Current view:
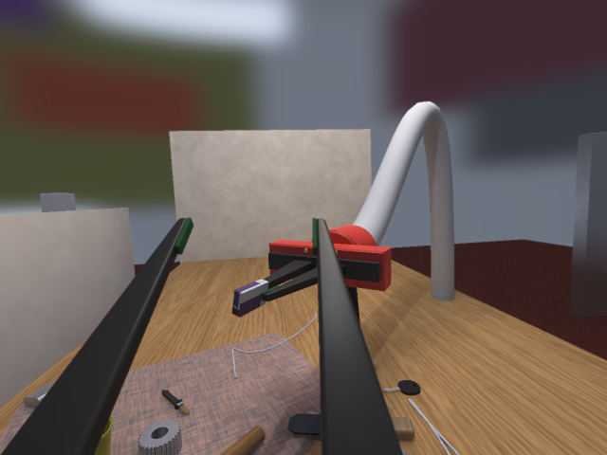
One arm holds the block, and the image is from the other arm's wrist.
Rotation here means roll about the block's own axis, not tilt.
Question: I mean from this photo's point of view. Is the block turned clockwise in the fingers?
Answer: yes
